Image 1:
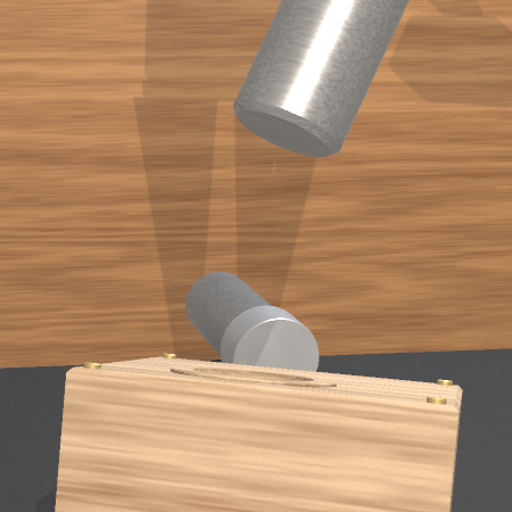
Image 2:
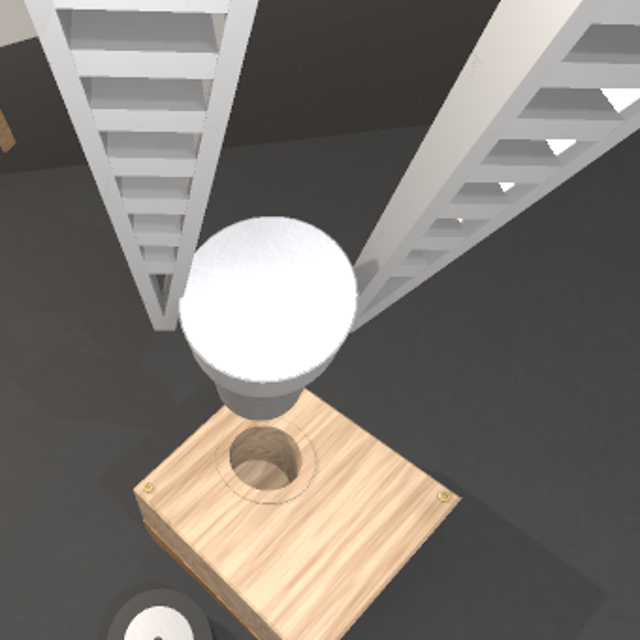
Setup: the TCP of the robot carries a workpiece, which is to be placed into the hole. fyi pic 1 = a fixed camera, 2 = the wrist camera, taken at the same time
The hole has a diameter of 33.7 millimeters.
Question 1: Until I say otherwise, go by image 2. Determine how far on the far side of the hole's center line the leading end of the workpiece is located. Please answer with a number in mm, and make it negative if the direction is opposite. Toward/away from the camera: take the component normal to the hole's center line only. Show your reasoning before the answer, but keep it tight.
Image 2: tip at (259, 380), hole at (265, 457)
Image 1: tip at (283, 134), hole at (252, 374)
Let g be the gap along the axis, d the offset away from image 2's camera, and s the offset to the right in image 2
s ≈ -7.7 mm
In image 2 it looks 27.8 mm out along the axis: 0.41 g + 0.91 d + 0.03 s = 27.8
In image 1 it looks 66.0 mm out along the axis: 1.0 g - 0.02 d + 0.05 s = 66.0
Solving: g = 66.4 mm, d = 0.9 mm
Answer: +0.9
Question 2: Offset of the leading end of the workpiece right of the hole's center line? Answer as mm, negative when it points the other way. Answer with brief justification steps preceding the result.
Tip at (259, 380), hole at (265, 457)
Gap along the axis ≈ 66.5 mm
Pushed straight in, it lands at (248, 452)
Its miss has a component of 16.7 px left
Scale that way ≈ 2.16 px/mm
Offset = 16.7 / 2.16 = 7.7 mm
Answer: -7.7
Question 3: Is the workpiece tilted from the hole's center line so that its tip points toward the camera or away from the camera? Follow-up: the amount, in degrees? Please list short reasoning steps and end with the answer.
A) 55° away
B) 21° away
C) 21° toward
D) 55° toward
Tip at (259, 380)
50 mm back along its center line: (261, 346)
If it were straight, that would be at (271, 291)
The difference has a component of 49.1 px toward the camera
At about 2.73 px/mm, that's 49.1 / 2.73 = 18.0 mm
Its tail end leans asin(18.0 / 50) = 21° that way, so its tip points away from the camera
Answer: B
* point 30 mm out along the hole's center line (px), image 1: (262, 267)
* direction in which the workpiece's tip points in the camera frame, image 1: [-0.42, 0.90, -0.04]
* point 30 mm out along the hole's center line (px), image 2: (270, 429)
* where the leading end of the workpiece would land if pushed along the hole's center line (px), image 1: (261, 376)
